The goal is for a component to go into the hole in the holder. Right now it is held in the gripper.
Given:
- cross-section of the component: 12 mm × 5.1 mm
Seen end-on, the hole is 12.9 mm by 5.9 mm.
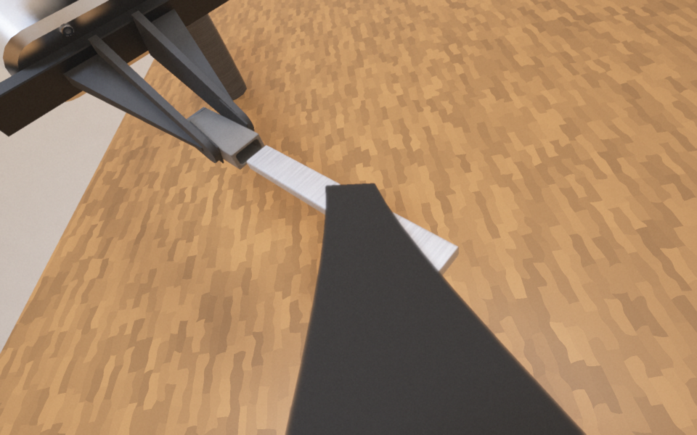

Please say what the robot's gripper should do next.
It's lined up and straight, so guide it straight in.
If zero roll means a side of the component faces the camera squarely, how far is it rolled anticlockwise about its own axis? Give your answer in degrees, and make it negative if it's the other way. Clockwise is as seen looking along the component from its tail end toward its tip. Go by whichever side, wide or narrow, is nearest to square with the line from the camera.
-26
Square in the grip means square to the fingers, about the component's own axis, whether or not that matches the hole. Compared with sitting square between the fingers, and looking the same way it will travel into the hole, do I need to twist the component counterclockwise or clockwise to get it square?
clockwise
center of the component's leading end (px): (259, 157)
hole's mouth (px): (249, 151)
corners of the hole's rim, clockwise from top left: (235, 155), (257, 138), (262, 148), (241, 165)
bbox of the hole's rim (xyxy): [235, 138, 262, 165]
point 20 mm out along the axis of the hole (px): (276, 167)
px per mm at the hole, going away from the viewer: 1.9
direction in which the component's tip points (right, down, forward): [-0.72, -0.43, 0.55]
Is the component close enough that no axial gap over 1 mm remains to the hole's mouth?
no
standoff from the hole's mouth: 7 mm
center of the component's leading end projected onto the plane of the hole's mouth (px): (249, 151)
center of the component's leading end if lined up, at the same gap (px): (258, 157)
